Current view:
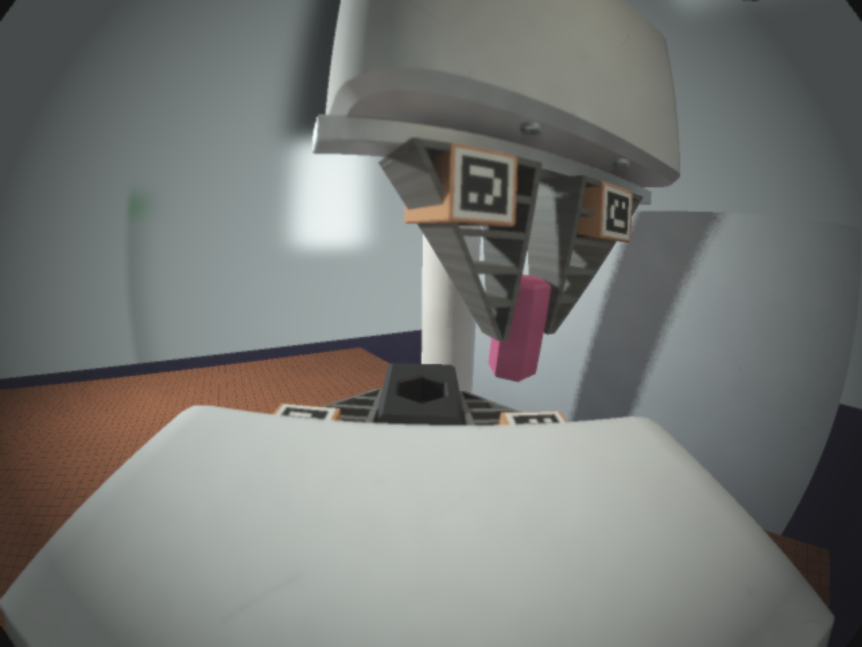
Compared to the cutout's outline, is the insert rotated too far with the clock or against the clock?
against
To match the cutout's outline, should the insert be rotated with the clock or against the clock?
with
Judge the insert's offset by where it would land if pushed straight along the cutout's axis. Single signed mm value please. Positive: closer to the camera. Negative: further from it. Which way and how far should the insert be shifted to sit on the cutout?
7.5
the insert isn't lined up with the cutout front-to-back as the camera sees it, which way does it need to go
forward, toward the camera
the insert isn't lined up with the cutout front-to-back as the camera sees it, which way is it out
back, away from the camera
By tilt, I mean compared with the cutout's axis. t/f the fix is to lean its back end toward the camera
false
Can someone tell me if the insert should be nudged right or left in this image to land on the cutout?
It should be nudged left.
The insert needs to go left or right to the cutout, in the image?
Left
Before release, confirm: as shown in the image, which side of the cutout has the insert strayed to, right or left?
Right
